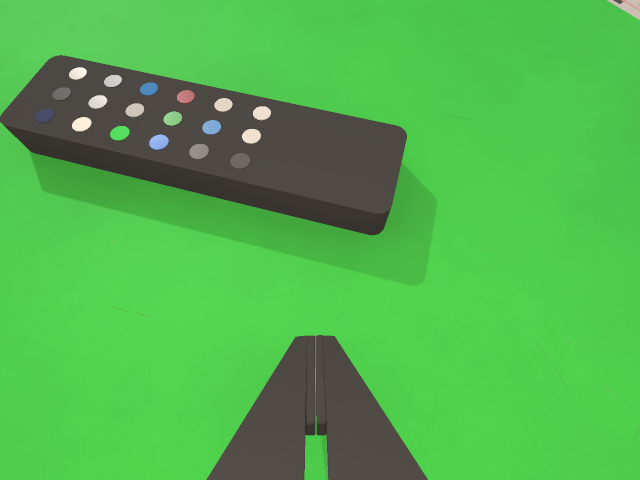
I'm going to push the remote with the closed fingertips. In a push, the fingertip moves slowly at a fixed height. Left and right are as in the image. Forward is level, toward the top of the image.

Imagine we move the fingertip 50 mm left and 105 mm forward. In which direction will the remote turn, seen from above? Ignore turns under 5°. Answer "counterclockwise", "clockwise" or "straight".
counterclockwise

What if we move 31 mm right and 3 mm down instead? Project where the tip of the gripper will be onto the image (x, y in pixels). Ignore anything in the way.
(412, 342)

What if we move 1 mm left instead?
(310, 340)
